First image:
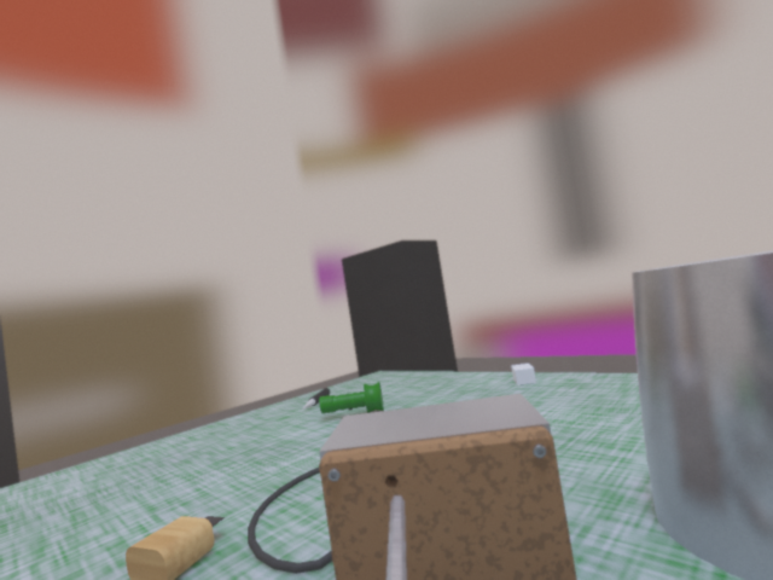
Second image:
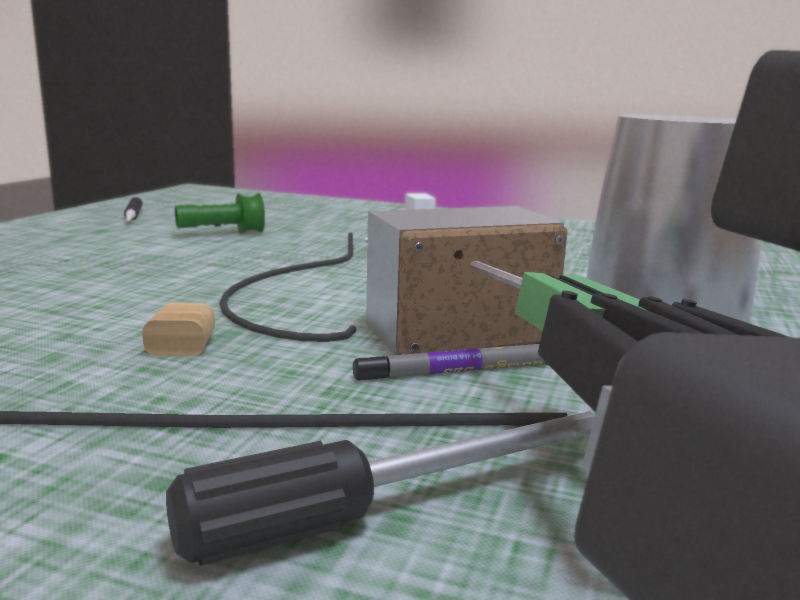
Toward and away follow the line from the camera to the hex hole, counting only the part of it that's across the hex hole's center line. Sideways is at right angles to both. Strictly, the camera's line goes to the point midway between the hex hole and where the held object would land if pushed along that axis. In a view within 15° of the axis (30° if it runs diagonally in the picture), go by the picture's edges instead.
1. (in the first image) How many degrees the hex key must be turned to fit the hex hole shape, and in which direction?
8.7° counterclockwise

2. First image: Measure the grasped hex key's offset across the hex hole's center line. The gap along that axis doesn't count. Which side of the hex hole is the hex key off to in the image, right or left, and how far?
Right, 3.0 mm

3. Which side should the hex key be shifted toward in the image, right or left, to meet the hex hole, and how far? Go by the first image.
Left, 3.0 mm

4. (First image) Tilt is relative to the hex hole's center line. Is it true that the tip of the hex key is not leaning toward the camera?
Yes

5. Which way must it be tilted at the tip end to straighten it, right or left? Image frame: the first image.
right

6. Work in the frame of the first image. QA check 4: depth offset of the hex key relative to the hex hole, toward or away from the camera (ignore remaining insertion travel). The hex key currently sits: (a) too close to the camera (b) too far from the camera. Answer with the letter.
b

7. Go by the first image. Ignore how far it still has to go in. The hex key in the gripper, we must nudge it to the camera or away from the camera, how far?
To the camera, 1.0 mm.
